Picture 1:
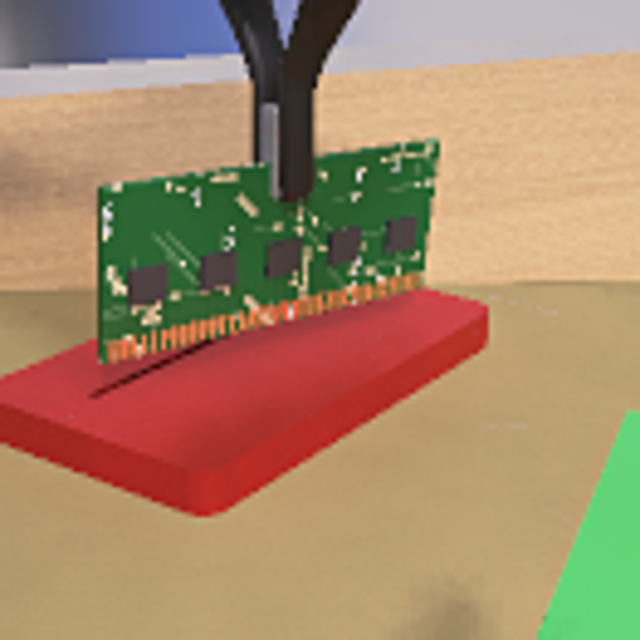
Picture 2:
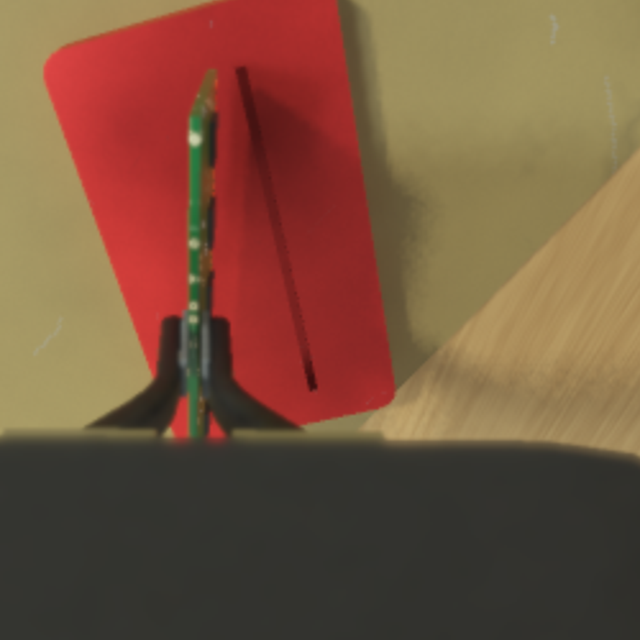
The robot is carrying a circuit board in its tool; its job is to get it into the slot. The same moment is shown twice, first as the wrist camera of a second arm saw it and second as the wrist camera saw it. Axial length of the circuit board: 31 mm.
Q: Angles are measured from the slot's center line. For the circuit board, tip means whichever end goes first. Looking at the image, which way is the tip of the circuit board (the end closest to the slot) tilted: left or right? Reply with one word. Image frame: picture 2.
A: right
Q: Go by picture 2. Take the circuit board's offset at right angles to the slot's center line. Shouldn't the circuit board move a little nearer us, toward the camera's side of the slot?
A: No
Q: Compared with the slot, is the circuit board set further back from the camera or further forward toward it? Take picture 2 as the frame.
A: Further forward
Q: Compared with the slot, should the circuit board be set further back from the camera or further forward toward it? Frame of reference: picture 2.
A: Further back
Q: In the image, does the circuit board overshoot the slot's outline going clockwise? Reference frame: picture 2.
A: Yes.
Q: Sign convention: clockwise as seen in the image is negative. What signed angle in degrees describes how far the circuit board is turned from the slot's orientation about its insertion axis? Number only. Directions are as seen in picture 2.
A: -16
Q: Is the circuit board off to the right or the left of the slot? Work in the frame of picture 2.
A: It's off to the left.
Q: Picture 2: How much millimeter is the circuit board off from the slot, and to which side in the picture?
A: 14.7 mm to the left
